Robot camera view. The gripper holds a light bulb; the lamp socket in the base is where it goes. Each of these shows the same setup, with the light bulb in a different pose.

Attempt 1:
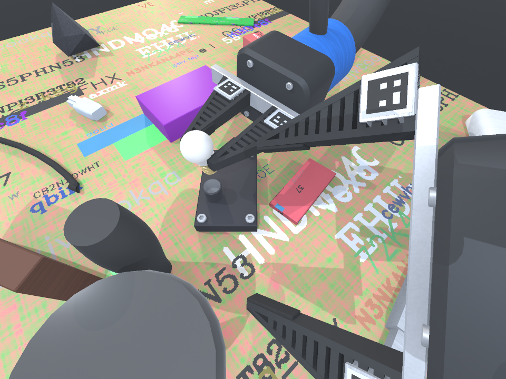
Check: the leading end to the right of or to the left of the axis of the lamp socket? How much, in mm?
right, 3 mm
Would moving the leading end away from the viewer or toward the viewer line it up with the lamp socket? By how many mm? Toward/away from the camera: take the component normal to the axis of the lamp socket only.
toward, 5 mm
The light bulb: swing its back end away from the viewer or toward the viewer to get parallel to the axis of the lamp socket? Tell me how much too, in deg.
away, 3°
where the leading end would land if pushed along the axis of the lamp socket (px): [214, 180]

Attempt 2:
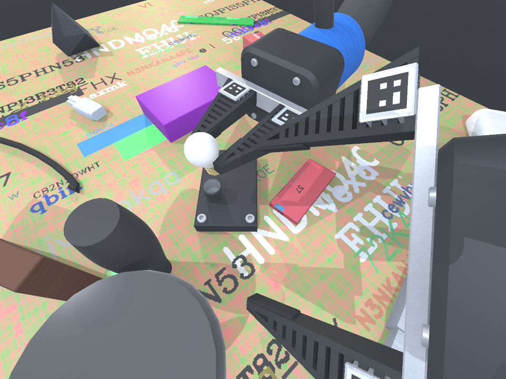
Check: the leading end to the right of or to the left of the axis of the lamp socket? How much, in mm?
right, 6 mm
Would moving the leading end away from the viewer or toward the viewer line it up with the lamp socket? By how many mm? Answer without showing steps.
0 mm
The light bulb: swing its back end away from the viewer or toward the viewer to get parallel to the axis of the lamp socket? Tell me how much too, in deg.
away, 8°
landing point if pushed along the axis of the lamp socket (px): [219, 183]

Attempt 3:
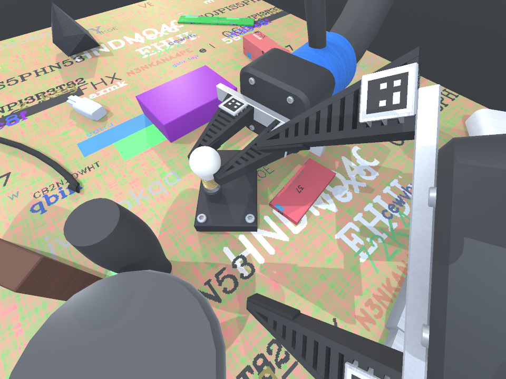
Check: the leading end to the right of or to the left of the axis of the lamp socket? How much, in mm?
0 mm
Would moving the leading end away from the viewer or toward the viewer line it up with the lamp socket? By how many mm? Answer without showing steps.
0 mm
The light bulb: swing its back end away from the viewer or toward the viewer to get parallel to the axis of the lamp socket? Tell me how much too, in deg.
0°
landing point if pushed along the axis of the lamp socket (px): [211, 185]

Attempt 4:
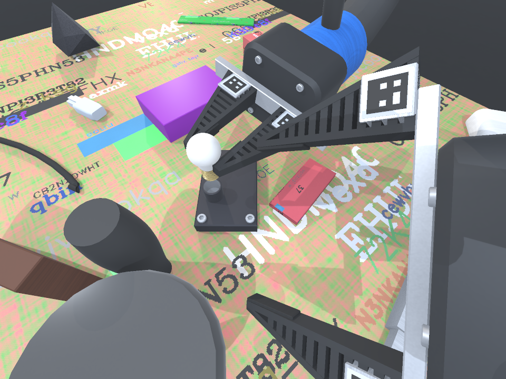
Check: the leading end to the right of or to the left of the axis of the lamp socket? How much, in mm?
right, 2 mm
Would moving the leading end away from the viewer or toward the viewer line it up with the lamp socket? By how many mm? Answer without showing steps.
away, 3 mm
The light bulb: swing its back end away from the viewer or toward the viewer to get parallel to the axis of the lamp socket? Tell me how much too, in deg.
away, 1°
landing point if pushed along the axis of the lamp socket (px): [215, 188]

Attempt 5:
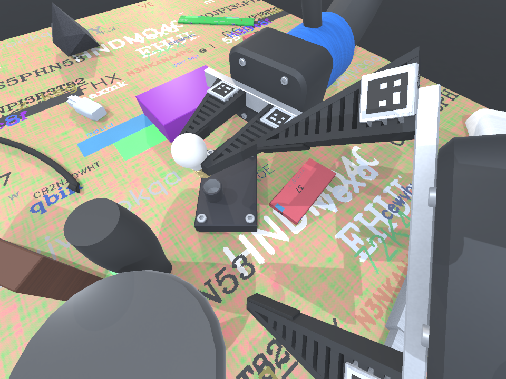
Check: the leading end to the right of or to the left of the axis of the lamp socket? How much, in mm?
left, 1 mm
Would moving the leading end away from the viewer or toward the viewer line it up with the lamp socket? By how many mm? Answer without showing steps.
away, 1 mm
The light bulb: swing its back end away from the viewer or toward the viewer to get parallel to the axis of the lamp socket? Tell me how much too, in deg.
away, 4°
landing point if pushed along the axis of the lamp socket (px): [210, 187]

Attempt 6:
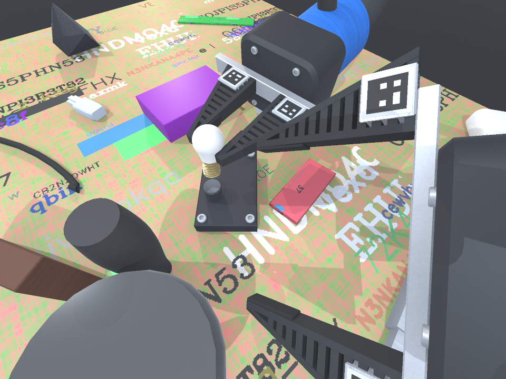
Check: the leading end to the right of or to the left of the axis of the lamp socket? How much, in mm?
right, 2 mm
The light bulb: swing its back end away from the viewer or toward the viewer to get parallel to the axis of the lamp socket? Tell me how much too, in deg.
toward, 17°
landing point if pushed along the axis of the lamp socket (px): [215, 185]

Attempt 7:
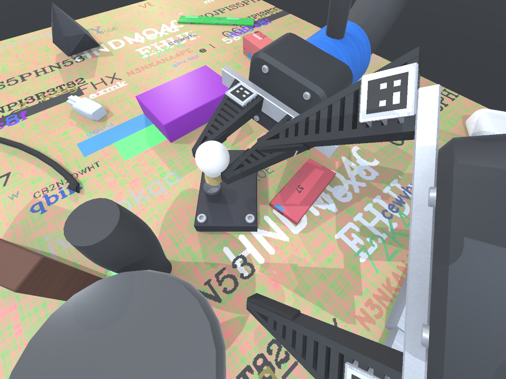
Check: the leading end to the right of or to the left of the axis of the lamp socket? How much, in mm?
right, 3 mm
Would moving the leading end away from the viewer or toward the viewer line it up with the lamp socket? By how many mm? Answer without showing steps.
away, 5 mm
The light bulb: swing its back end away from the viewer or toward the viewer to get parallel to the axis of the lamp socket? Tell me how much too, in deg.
away, 7°
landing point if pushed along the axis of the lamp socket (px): [216, 190]

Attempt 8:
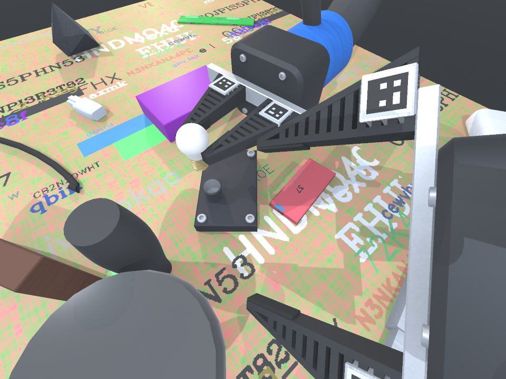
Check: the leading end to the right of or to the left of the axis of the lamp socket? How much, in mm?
left, 4 mm
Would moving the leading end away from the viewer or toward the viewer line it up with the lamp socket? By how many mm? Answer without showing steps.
toward, 9 mm
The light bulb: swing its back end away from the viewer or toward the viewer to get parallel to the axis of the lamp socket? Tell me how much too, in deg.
0°
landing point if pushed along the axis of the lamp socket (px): [204, 178]
